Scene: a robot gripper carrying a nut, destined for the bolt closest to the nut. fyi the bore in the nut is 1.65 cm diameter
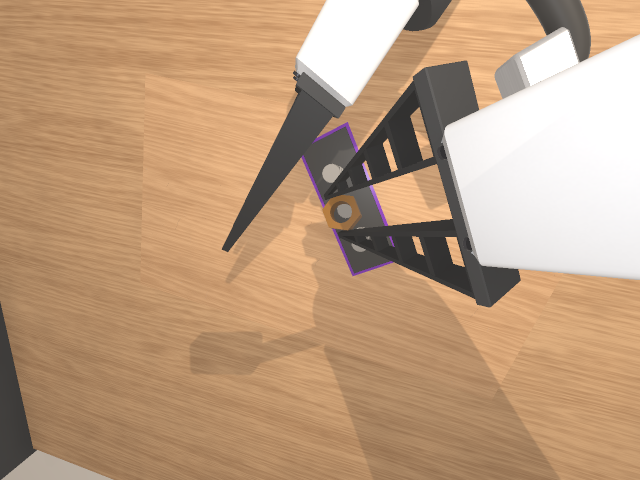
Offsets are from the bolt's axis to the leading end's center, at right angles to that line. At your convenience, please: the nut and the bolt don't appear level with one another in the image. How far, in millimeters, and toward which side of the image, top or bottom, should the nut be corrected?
Toward the top, 2.0 mm
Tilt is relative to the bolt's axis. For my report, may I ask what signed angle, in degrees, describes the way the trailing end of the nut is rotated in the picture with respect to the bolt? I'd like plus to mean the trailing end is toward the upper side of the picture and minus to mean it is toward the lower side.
+15°
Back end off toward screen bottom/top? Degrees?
Toward screen top, 15°
